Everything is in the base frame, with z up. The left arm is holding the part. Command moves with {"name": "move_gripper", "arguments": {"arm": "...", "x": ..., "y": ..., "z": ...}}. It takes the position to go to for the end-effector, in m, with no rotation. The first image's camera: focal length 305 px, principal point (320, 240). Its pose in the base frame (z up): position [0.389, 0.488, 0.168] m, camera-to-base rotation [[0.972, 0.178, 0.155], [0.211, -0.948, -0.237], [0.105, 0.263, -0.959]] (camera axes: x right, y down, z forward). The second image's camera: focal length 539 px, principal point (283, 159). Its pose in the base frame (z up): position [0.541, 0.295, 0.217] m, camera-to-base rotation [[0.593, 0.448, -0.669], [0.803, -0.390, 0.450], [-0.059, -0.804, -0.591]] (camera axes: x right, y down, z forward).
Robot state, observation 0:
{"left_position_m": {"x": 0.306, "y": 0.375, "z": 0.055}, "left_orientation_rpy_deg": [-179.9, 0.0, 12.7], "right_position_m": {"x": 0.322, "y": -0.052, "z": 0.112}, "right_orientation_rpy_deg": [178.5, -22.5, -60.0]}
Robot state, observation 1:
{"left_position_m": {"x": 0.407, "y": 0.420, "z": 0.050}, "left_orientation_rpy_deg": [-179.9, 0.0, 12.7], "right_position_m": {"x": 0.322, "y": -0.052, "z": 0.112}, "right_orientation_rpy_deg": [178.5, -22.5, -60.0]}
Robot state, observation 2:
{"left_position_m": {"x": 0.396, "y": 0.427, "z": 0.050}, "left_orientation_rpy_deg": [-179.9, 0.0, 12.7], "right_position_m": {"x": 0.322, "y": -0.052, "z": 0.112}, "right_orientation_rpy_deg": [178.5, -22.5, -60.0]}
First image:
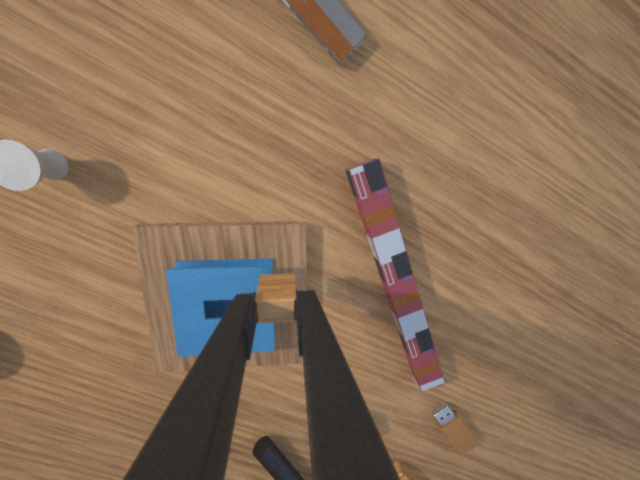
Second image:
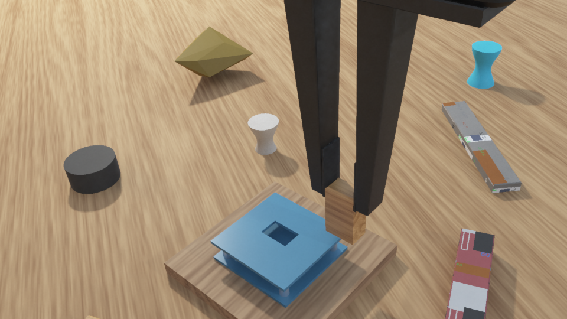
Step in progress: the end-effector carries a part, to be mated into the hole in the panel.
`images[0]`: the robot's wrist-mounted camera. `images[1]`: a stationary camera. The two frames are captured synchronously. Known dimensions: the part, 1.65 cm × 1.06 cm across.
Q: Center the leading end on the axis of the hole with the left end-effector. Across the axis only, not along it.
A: {"name": "move_gripper", "arguments": {"arm": "left", "x": 0.370, "y": 0.405, "z": 0.050}}
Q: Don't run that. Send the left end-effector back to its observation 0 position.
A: {"name": "move_gripper", "arguments": {"arm": "left", "x": 0.306, "y": 0.375, "z": 0.055}}
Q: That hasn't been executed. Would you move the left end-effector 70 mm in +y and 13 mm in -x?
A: {"name": "move_gripper", "arguments": {"arm": "left", "x": 0.383, "y": 0.497, "z": 0.050}}
